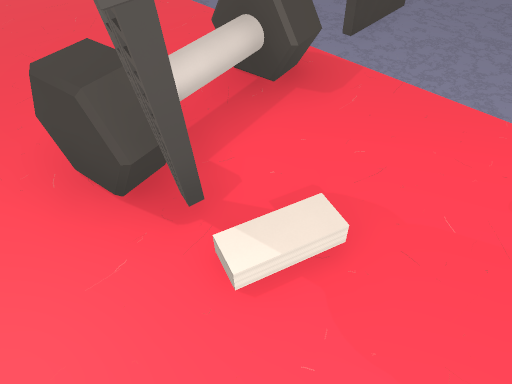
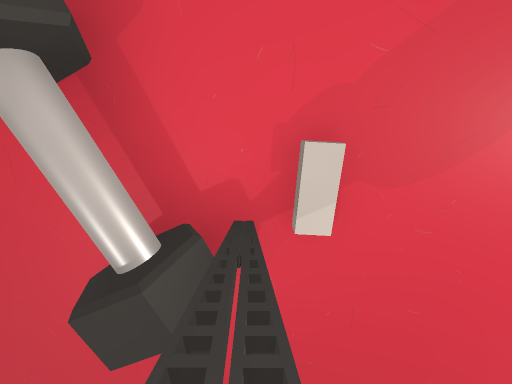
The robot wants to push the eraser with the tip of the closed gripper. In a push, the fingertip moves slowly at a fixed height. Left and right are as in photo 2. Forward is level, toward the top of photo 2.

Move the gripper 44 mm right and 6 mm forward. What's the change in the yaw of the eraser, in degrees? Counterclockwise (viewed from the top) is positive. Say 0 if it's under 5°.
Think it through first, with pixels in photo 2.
The push goes from [243, 226] to [316, 217].
In photo 2, it goes mostly right.
The center of mass is at [316, 188].
The push's line passes below the center of mass.
Pushing right, below the center of mass, turns it counterclockwise.
Answer: 31

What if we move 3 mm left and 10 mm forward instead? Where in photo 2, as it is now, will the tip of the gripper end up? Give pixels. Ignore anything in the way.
[239, 212]

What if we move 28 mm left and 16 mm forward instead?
[196, 202]

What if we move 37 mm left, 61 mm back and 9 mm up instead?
[189, 315]
